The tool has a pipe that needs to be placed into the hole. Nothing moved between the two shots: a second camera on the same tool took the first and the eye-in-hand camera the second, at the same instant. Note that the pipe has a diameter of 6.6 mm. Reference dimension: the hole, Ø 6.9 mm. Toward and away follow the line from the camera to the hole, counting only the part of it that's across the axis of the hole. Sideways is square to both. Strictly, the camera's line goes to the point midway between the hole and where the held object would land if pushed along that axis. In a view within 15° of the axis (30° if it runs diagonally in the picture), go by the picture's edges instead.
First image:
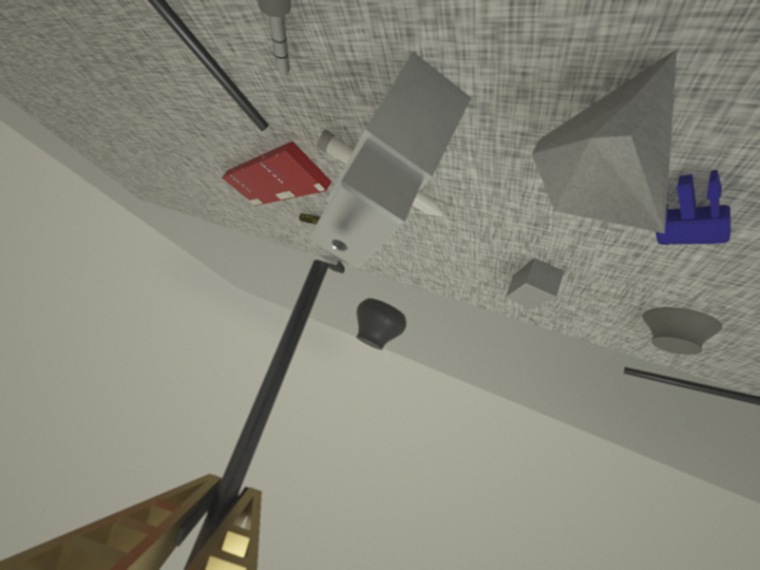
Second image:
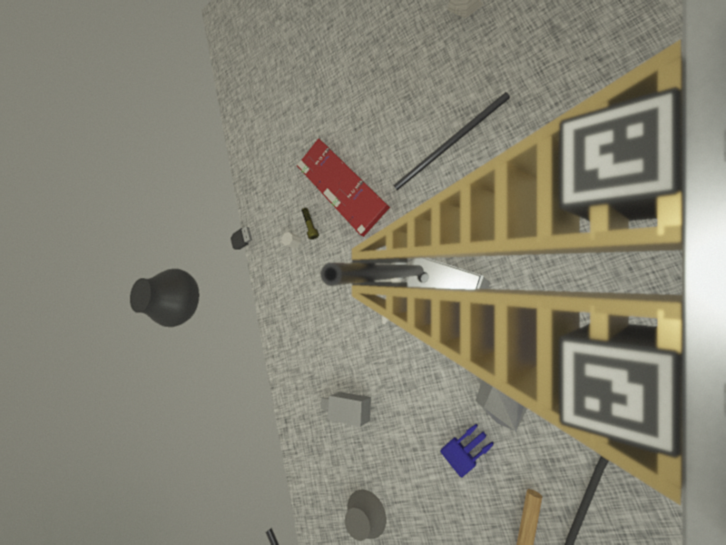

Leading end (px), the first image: [321, 264]
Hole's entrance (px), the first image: [339, 245]
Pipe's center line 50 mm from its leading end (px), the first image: [270, 387]
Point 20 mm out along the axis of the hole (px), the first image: [318, 284]
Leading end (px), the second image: [418, 270]
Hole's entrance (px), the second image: [422, 276]
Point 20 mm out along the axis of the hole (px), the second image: [419, 274]
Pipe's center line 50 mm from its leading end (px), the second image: [395, 271]
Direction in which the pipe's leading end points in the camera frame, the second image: [0.36, -0.02, 0.93]
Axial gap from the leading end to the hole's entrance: 10 mm
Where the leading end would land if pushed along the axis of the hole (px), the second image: [420, 271]
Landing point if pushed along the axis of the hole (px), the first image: [331, 245]
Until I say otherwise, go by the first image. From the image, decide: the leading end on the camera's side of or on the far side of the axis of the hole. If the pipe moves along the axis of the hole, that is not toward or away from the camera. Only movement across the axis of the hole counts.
Far side
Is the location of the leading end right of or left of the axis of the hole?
Left
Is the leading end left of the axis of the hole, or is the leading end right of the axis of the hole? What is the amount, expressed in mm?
Left, 3 mm
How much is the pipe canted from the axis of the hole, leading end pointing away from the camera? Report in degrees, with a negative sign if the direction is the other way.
-4
